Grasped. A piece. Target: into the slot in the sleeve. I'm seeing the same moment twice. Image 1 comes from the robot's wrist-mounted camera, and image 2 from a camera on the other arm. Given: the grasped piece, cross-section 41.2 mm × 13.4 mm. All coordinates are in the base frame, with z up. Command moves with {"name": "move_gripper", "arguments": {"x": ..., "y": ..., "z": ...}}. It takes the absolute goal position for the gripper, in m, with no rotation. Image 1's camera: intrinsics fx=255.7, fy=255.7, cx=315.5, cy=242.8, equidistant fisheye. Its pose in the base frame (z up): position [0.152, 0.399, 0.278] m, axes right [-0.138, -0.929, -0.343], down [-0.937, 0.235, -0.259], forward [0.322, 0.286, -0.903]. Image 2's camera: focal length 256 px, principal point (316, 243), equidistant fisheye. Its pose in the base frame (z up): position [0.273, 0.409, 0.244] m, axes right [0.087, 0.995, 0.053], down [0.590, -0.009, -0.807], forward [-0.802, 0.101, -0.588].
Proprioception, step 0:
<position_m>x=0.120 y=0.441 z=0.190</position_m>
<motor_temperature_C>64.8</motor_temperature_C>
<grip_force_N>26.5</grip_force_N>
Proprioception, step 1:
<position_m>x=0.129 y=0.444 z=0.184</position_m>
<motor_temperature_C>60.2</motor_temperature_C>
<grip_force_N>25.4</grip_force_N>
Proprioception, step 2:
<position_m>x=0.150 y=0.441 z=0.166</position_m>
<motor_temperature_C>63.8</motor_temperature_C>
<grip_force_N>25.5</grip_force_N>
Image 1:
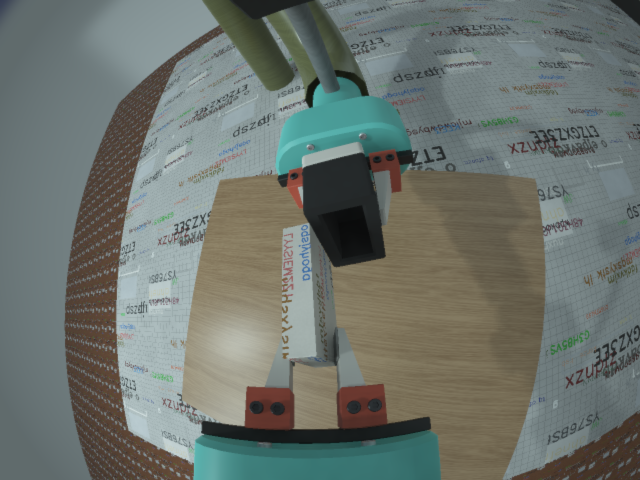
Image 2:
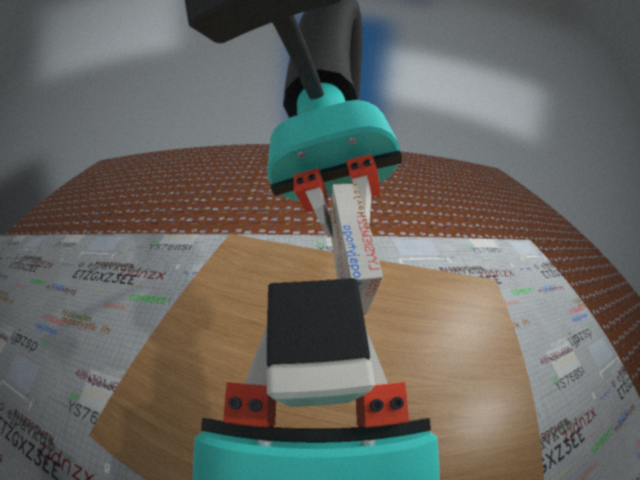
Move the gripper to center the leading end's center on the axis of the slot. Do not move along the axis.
{"name": "move_gripper", "arguments": {"x": 0.149, "y": 0.419, "z": 0.160}}
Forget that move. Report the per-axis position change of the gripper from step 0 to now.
x=0.030 y=0.000 z=-0.024
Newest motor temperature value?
63.8 C
